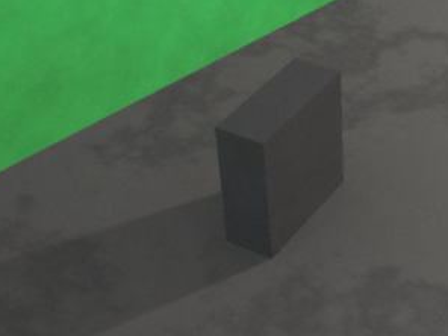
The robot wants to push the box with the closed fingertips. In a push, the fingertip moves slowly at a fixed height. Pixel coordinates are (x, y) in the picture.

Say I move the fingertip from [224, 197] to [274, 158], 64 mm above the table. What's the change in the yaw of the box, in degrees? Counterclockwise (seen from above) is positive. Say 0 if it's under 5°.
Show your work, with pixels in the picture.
In the picture, it goes mostly right.
The center of mass is at [283, 156]. Projected to the push's height, it's at [281, 121].
The push's line passes below the center of mass.
Pushing right, below the center of mass, turns it counterclockwise.
Answer: 9
